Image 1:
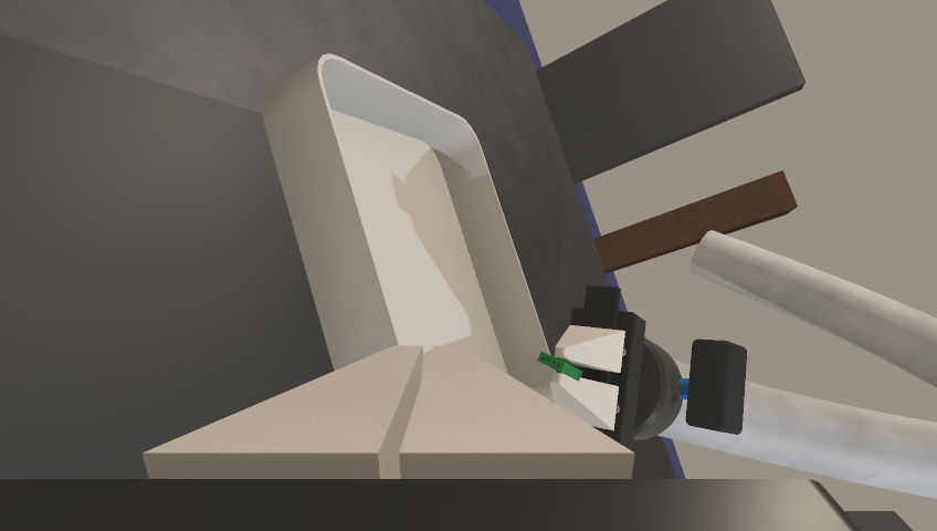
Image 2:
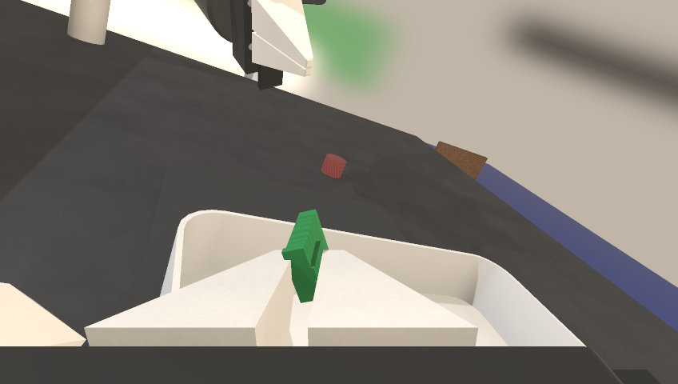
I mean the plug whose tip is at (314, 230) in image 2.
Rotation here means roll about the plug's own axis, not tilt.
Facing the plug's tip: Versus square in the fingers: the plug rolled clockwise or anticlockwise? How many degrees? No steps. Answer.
15 degrees clockwise
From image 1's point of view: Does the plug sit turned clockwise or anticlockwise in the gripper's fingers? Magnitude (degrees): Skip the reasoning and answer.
15 degrees clockwise
